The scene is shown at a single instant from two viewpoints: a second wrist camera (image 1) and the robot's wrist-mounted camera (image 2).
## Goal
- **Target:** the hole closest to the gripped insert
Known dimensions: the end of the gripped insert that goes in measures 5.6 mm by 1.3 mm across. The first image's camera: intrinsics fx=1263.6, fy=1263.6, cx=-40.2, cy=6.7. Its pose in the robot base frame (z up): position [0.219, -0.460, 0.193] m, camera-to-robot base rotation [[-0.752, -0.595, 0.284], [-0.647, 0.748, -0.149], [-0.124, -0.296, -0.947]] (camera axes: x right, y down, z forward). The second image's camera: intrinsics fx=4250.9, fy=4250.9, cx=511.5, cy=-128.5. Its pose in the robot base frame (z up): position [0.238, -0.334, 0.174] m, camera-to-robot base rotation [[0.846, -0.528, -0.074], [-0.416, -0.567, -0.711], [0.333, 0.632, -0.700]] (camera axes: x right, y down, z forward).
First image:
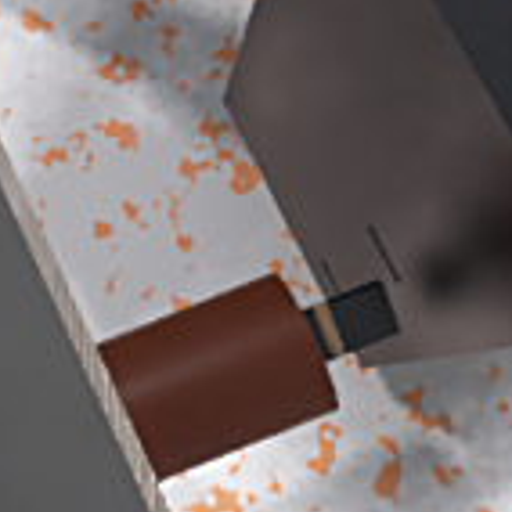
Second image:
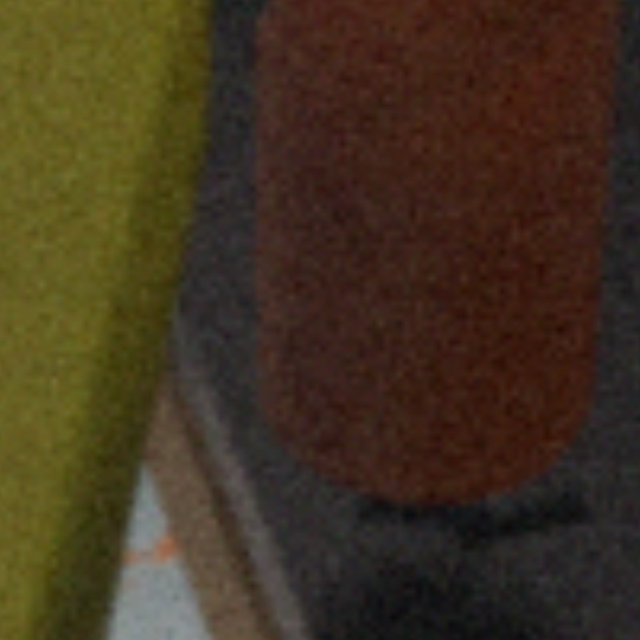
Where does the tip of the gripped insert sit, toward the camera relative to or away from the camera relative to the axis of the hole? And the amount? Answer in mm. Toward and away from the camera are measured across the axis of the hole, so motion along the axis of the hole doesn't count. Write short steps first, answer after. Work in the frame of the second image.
The second image: leading end at (421, 517), hole at (522, 519)
The first image: leading end at (390, 305), hole at (384, 254)
Let g be the gap along the axis, d the offset away from the second image's camera, and s the offset to the right in the second image
s ≈ -4.6 mm
In the second image it looks 0.1 mm out along the axis: 0.63 g + 0.77 d + 0.01 s = 0.1
In the first image it looks 1.8 mm out along the axis: 0.98 g + 0.21 d - 0.07 s = 1.8
Solving: g = 1.8 mm, d = -1.3 mm
=> toward, 1.3 mm
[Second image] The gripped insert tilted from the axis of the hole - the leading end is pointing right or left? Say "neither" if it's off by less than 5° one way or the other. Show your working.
Leading end at (421, 517)
30 mm back along its center line: (436, 32)
If it were straight, that would be at (410, 38)
The difference has a component of 26.1 px right
At about 24.91 px/mm, that's 26.1 / 24.91 = 1.0 mm
Its tail end leans asin(1.0 / 30) = 2° that way, so its leading end points left
=> neither
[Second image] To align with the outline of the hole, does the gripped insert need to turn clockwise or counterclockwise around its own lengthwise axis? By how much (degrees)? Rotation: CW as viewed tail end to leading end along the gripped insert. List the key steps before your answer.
Across its leading end, its midline runs from (359, 509) to (483, 525)
Matched to the hole, that would run from (361, 532) to (480, 502)
So it's rolled about 27° clockwise
=> counterclockwise, 27°
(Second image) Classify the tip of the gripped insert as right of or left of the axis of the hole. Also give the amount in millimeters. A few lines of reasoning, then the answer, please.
Leading end at (421, 517), hole at (522, 519)
Gap along the axis ≈ 1.8 mm
Pushed straight in, it lands at (421, 543)
Its miss has a component of 100.8 px left
Scale that way ≈ 22.1 px/mm
Offset = 100.8 / 22.1 = 4.6 mm
=> left, 4.6 mm
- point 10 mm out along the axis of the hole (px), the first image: (295, 294)
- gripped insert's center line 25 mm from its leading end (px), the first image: (161, 398)
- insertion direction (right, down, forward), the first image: [0.91, -0.41, 0.01]
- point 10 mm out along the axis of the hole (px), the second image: (522, 373)
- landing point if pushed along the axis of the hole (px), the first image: (406, 297)
